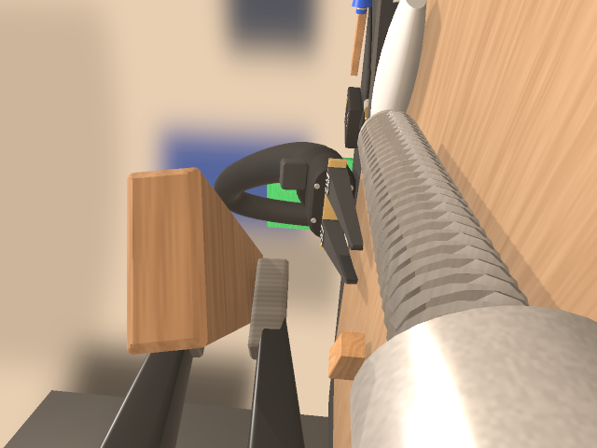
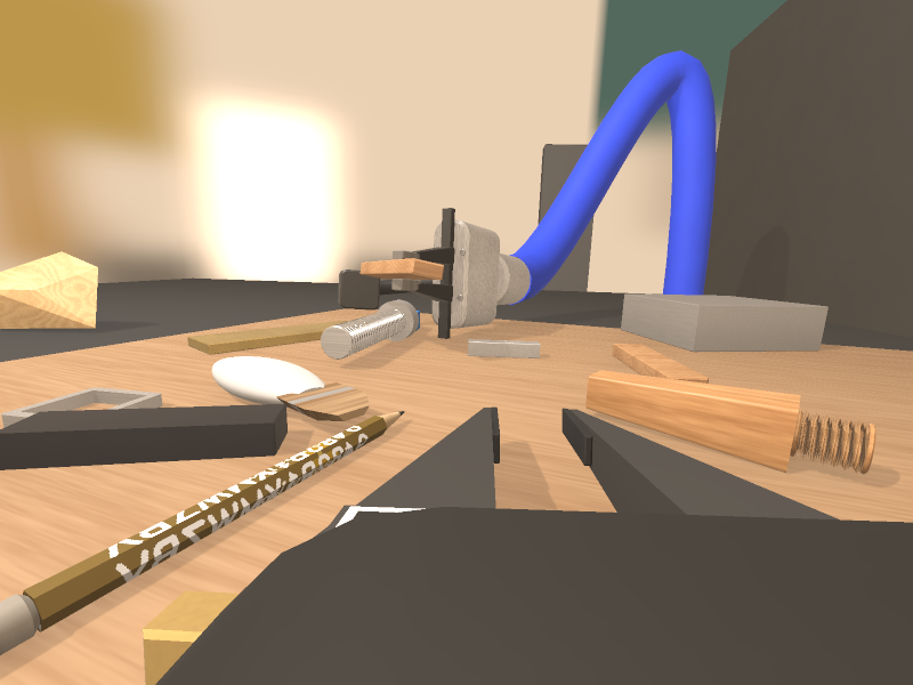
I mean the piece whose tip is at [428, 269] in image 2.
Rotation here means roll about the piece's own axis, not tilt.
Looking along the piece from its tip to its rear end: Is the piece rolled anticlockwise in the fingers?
no
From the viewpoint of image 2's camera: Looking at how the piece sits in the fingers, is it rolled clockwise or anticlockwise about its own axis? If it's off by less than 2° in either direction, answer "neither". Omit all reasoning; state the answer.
clockwise
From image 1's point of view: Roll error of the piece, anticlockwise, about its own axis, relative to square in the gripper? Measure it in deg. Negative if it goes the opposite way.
7
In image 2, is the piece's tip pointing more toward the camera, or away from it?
toward
